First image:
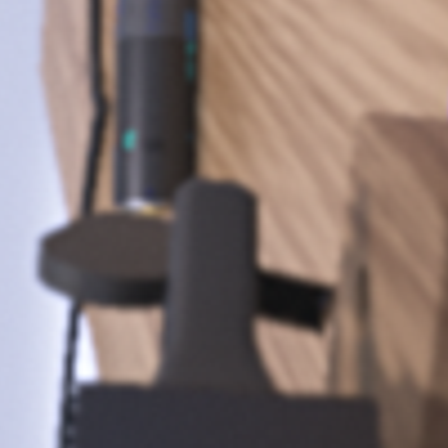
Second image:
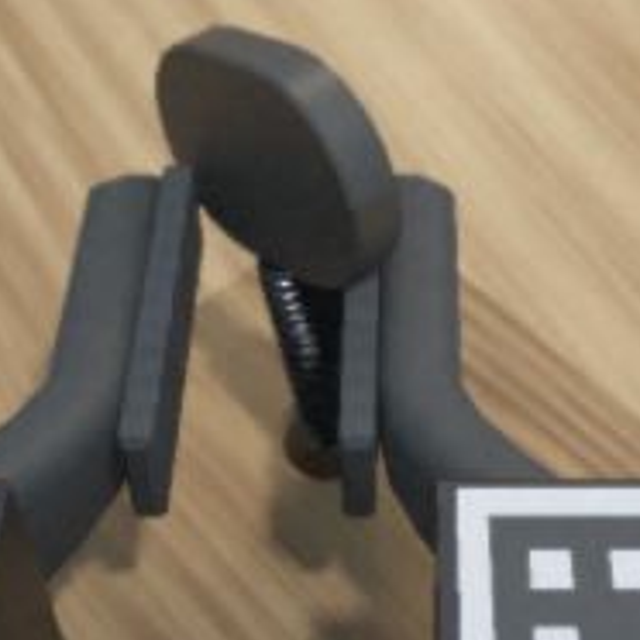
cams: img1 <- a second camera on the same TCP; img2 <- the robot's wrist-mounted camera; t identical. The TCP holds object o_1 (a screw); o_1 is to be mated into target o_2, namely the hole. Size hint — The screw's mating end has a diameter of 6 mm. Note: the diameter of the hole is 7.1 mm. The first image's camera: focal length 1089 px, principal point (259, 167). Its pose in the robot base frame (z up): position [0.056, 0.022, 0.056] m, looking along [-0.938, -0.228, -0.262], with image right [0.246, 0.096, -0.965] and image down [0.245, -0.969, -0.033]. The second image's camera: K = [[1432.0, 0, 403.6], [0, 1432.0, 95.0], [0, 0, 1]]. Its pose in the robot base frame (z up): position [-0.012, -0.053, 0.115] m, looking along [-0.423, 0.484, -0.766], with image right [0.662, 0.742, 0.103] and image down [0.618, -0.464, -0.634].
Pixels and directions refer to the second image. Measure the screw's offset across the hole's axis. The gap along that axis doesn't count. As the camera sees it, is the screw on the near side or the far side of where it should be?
the near side
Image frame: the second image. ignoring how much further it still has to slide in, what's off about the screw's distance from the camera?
it's too close
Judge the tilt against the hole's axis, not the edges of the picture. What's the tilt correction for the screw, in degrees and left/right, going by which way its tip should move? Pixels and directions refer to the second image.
8.0° left
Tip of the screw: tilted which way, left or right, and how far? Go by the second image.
8.0° to the right
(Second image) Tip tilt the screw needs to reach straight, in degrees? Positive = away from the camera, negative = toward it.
+18.7°
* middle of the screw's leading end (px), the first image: (329, 310)
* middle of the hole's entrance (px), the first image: (361, 303)
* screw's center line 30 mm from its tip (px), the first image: (66, 241)
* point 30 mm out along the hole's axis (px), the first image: (74, 283)
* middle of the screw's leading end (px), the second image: (343, 427)
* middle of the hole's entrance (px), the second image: (328, 436)
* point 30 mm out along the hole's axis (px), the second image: (299, 153)
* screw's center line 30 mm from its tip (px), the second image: (243, 56)
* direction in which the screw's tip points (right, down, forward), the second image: [0.20, 0.89, 0.41]
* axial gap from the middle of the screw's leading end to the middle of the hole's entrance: 3.7 mm
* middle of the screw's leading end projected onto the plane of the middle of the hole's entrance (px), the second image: (345, 457)
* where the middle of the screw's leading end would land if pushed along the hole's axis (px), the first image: (364, 313)
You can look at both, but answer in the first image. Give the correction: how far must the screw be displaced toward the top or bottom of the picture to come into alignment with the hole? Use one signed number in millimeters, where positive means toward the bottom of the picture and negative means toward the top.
-1.0 mm
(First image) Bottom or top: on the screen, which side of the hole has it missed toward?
bottom
